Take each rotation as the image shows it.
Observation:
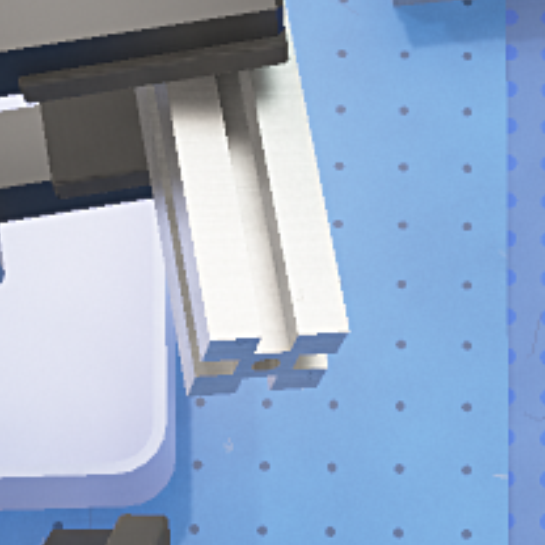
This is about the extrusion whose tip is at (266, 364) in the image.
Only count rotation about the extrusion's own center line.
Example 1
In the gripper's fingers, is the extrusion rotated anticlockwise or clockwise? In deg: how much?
14.4° clockwise
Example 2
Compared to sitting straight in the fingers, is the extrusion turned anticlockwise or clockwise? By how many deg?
14.4° clockwise
